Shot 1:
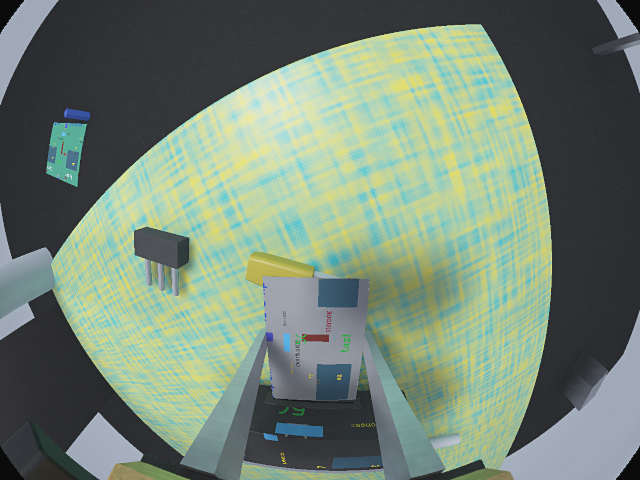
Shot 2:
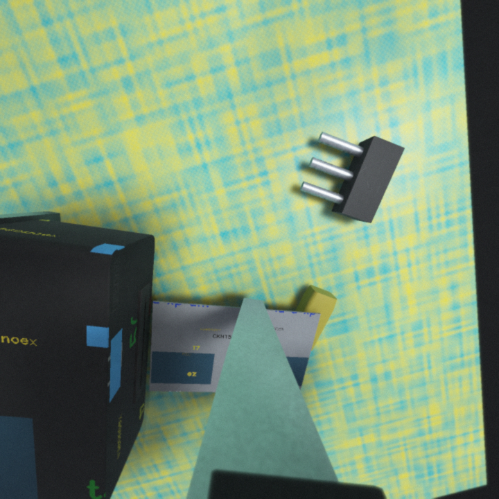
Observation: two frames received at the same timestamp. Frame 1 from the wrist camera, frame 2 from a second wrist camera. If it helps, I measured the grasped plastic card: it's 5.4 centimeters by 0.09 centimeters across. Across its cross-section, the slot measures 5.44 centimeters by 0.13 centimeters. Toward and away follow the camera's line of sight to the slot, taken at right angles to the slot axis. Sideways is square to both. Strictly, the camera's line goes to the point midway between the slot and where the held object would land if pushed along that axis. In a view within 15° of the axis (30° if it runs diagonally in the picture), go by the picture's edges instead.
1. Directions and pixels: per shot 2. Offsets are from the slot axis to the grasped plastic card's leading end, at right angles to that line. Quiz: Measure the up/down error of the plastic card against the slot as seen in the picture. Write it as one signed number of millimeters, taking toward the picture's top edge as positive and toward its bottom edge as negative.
-2 mm

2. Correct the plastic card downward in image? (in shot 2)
No

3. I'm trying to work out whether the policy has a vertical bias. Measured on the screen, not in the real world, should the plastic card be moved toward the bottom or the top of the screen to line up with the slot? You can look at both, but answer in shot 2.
Top

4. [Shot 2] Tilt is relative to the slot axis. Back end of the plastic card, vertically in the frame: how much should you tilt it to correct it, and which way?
3°, down

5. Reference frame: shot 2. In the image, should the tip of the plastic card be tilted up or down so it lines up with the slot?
up

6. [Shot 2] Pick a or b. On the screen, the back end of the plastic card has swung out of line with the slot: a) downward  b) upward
b

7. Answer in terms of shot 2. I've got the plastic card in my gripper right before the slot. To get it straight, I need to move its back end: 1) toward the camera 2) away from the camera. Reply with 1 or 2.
1

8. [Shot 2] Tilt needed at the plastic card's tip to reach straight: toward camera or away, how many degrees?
Away, 4°
